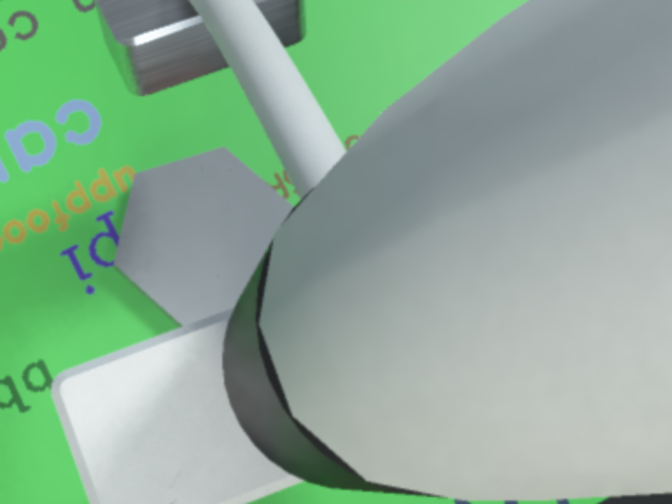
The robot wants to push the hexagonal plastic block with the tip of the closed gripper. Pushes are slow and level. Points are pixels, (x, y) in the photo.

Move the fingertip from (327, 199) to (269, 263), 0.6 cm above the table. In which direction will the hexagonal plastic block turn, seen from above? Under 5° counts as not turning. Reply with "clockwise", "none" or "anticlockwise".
clockwise
